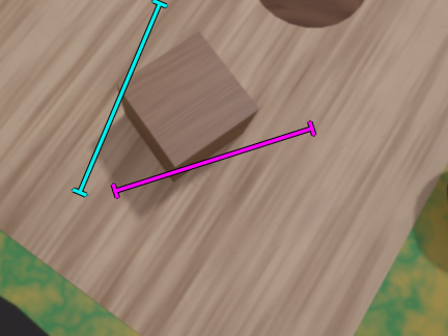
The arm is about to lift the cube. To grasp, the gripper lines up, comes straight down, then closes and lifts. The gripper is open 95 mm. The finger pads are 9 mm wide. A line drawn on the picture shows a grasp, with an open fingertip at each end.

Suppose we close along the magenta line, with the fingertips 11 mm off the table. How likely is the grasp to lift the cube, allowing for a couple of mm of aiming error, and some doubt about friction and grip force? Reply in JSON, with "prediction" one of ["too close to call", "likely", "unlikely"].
{"prediction": "unlikely"}
